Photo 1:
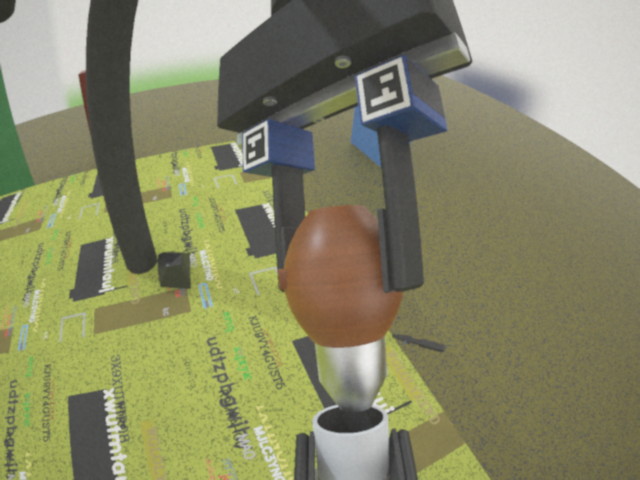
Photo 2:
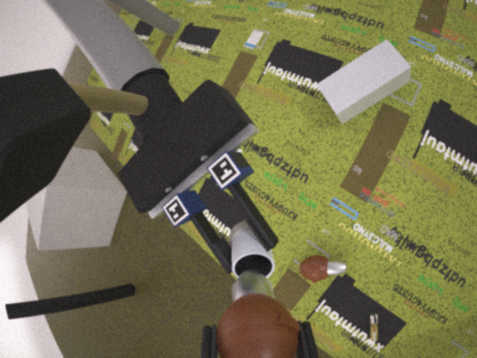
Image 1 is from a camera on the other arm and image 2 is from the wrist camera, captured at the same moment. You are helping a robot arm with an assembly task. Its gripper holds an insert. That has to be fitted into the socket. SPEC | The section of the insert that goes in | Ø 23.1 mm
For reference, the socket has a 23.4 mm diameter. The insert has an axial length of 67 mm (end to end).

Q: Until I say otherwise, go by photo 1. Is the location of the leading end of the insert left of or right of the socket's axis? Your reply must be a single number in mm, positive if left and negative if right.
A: -2
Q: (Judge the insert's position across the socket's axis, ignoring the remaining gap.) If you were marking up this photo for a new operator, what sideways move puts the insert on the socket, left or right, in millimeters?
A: Left, 2 mm
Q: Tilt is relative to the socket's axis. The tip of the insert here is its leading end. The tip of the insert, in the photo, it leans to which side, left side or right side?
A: right
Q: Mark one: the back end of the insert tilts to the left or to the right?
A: left
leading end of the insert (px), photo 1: [355, 404]
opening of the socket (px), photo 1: [350, 418]
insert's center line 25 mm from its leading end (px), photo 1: [349, 336]
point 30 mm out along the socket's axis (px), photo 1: [344, 337]
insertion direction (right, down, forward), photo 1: [0.08, 0.99, -0.07]
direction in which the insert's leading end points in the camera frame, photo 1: [0.11, 0.99, -0.04]
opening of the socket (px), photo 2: [253, 268]
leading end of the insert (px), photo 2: [250, 275]
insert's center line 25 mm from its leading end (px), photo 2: [254, 307]
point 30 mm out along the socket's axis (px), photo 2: [257, 306]
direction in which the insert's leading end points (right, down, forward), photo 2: [-0.04, -0.39, 0.92]
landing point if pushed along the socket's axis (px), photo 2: [250, 269]
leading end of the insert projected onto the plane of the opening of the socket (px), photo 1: [356, 418]
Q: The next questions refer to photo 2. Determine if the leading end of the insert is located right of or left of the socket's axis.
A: left
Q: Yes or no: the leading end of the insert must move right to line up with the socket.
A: yes
